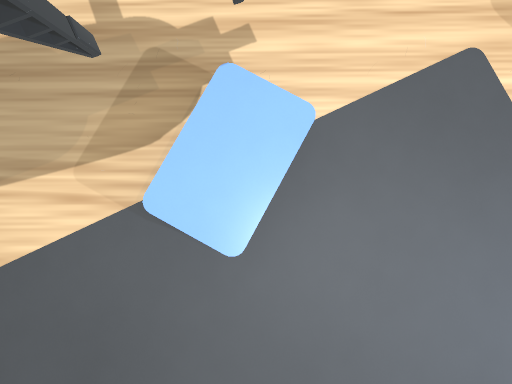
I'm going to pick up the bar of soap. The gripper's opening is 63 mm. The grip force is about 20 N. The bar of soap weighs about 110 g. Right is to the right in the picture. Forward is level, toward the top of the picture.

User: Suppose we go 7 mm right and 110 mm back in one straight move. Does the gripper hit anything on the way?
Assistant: No
